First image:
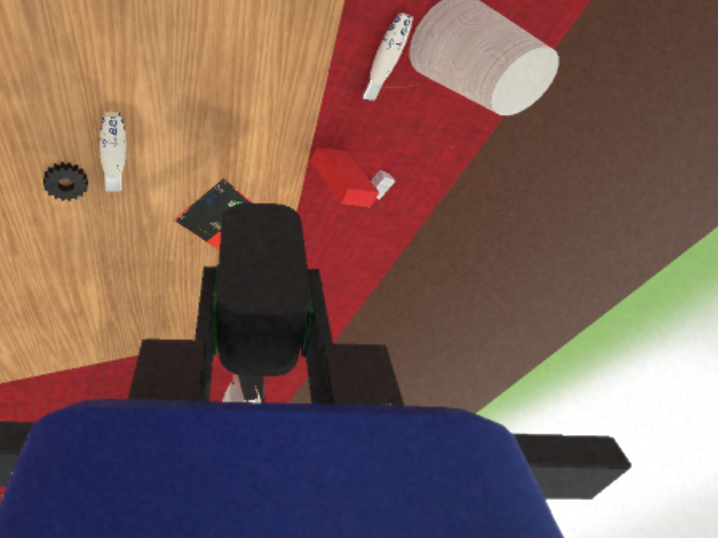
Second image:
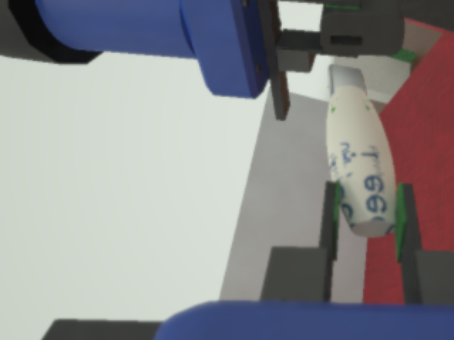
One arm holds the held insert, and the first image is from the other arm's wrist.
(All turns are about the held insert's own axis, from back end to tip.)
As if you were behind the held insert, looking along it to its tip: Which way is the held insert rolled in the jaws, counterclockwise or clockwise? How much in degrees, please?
Clockwise, 16°
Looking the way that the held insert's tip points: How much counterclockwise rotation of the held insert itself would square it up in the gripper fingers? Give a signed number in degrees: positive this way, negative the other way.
+16
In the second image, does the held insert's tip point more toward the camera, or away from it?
Away
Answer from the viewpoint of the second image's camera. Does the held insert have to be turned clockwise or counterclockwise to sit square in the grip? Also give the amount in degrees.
Counterclockwise, 16°
